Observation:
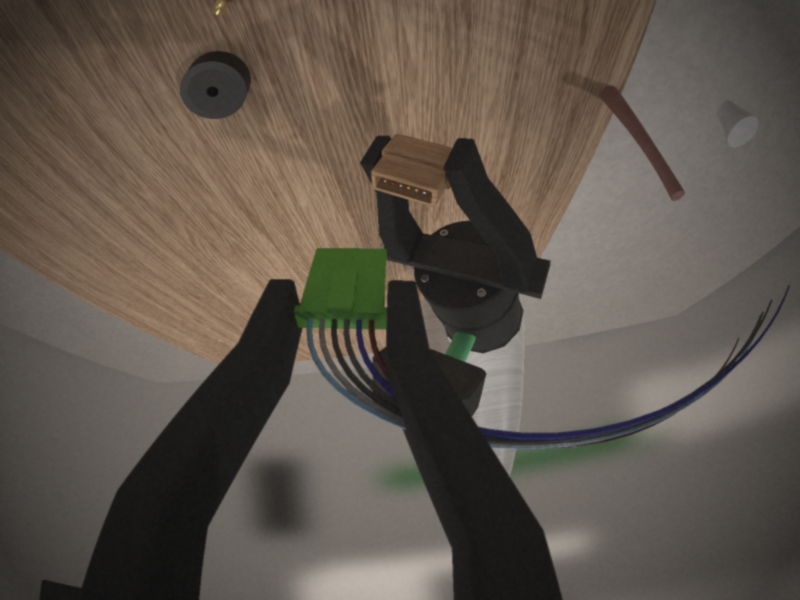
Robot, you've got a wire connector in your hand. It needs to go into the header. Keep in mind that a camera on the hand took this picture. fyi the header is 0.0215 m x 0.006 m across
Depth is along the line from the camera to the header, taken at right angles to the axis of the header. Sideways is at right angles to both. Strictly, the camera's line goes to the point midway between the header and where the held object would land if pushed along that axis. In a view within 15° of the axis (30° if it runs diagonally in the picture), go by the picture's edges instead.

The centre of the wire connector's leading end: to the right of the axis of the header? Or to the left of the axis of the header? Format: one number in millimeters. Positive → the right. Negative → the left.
-3
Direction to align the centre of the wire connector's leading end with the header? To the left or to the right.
right
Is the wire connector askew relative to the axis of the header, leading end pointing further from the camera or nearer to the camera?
further
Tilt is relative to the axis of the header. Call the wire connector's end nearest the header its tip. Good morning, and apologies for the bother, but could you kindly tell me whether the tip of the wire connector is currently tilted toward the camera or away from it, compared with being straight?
Away
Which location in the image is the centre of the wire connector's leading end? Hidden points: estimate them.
[351, 255]
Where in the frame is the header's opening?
[402, 189]
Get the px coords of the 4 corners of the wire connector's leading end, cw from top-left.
[316, 247], [386, 247], [386, 262], [318, 262]
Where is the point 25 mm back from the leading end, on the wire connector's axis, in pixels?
[341, 316]
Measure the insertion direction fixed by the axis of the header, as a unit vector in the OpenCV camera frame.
[0.41, -0.81, 0.42]
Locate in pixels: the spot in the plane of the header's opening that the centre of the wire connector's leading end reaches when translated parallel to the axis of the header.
[395, 185]
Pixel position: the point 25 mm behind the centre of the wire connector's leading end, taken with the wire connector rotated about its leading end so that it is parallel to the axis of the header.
[309, 325]
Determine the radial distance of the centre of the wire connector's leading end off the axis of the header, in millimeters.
3 mm
